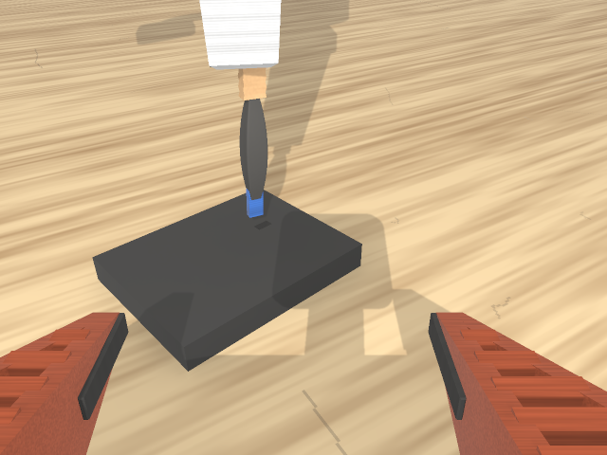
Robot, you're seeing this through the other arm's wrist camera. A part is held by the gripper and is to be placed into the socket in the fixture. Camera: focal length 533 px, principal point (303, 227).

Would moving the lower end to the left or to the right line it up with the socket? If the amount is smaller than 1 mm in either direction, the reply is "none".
Right
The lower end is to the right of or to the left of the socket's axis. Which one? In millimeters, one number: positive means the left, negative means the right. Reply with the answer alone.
+2.2
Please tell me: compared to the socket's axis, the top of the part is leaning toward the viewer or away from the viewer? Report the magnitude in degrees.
Toward, 0.7°
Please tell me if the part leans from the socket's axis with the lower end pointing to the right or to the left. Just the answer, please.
Left
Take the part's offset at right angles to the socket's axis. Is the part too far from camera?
No
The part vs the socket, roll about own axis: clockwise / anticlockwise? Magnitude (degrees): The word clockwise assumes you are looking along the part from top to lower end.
Unclear from this view: probably between 24.0° clockwise and 7.0° anticlockwise. I'd look again from closer, or from another side.
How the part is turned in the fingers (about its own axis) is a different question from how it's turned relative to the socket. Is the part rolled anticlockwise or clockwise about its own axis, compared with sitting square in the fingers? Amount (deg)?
Hard to tell from this view: somewhere between 14.0° anticlockwise and 44.0° anticlockwise. I'd look again from closer, or from another side.
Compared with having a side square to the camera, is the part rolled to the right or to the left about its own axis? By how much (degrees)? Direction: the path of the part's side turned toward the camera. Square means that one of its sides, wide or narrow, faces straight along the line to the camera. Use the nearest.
Unclear from this view: probably between 7.0° right and 37.0° right. A closer look or another angle would help.
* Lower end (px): (255, 214)
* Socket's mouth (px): (262, 225)
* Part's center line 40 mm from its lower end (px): (252, 84)
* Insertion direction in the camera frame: [0.00, 0.84, 0.54]
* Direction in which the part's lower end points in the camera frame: [-0.03, 0.84, 0.55]
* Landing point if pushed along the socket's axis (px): (255, 228)
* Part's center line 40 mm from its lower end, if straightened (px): (247, 84)
